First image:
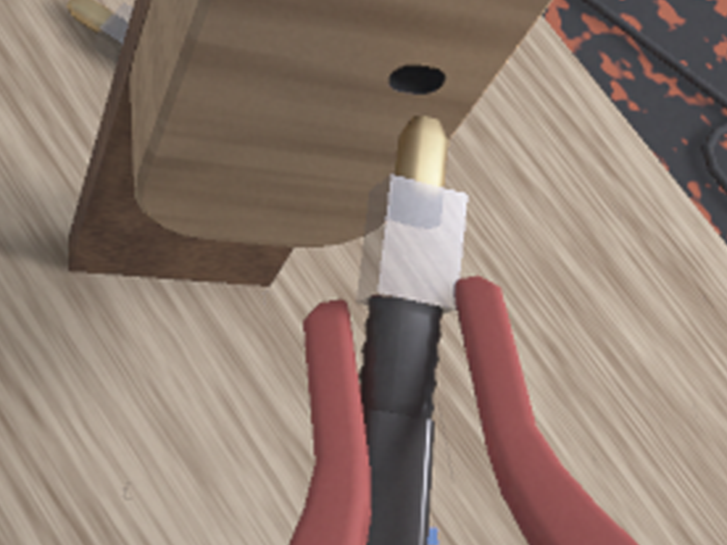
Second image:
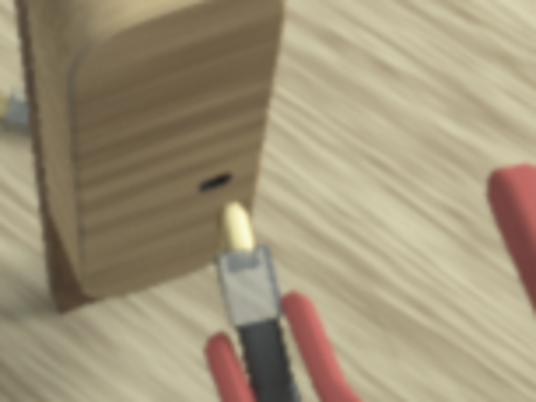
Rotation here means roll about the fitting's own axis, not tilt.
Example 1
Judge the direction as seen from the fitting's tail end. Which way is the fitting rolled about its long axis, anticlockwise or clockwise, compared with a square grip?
Clockwise
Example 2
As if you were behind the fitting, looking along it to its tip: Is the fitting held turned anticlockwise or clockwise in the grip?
Clockwise
